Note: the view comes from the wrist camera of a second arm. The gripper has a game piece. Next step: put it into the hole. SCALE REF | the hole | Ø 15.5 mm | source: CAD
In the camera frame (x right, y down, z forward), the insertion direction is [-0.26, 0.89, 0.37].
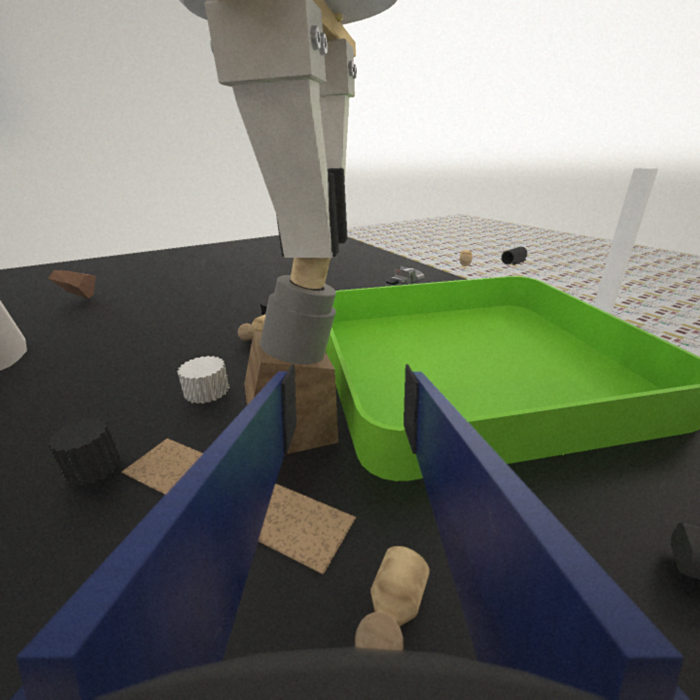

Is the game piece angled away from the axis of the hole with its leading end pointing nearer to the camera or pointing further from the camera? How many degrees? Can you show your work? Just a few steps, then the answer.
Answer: If it were straight, the game piece would be seen about 76° from end-on
It's seen about 67° from end-on
Its back end leans 76 - 67 = 9° nearer to the camera, so its leading end points further from the camera
So: 9° further
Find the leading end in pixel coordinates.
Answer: (307, 281)
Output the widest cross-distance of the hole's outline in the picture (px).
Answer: 36
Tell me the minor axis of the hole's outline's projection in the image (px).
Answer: 9
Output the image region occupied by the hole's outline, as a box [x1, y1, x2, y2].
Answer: [289, 278, 324, 290]
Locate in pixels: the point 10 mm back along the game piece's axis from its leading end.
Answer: (311, 260)
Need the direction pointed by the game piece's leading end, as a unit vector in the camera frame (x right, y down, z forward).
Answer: [-0.24, 0.82, 0.52]
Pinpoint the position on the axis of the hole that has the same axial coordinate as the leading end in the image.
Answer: (308, 282)
